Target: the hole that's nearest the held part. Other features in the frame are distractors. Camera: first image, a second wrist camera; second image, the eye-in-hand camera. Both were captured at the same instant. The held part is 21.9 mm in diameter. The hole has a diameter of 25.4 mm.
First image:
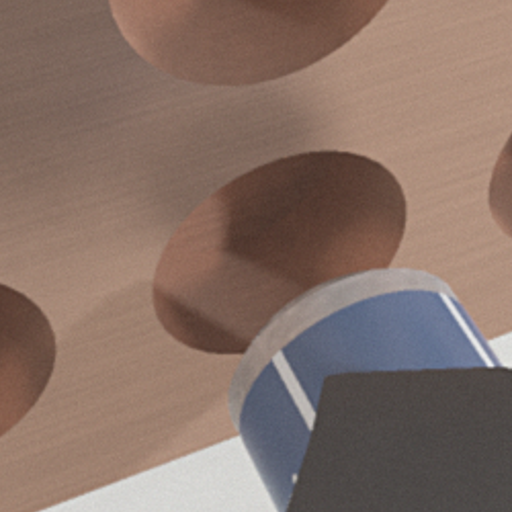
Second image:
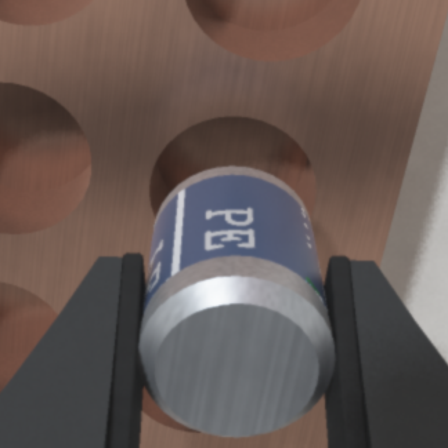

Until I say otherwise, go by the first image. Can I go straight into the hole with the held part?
Yes. It's lined up and straight, so push it straight in.
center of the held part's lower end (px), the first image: (336, 344)
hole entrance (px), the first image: (283, 257)
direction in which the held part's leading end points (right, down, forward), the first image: [-0.44, -0.66, 0.61]
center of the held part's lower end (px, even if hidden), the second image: (232, 230)
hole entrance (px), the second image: (232, 192)
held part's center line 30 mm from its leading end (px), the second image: (236, 367)
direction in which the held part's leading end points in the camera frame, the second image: [0.01, -0.39, 0.92]
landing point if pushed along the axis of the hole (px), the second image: (231, 192)
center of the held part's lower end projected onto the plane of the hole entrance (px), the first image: (284, 256)
